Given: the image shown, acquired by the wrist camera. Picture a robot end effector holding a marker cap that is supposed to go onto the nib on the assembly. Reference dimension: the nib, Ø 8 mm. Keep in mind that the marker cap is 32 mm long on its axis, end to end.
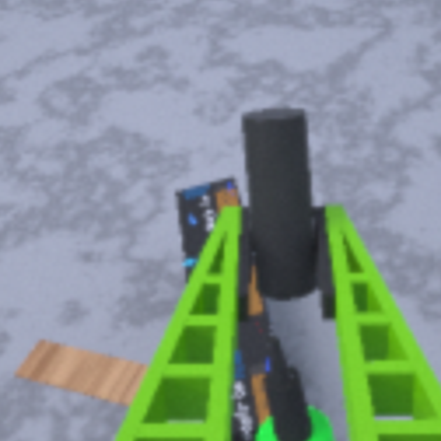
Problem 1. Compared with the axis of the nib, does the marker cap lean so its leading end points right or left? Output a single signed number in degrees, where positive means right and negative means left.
-7
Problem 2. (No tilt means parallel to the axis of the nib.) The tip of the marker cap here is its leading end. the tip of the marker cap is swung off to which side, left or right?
left
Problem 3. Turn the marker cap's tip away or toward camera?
away
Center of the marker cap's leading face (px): [287, 288]
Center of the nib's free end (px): [272, 339]
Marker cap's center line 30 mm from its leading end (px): [274, 126]
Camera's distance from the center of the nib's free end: 14.8 cm
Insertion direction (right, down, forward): [0.18, 0.89, 0.42]
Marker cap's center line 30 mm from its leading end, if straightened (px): [256, 141]
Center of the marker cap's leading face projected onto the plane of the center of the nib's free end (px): [297, 334]
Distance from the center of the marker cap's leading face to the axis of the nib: 5 mm
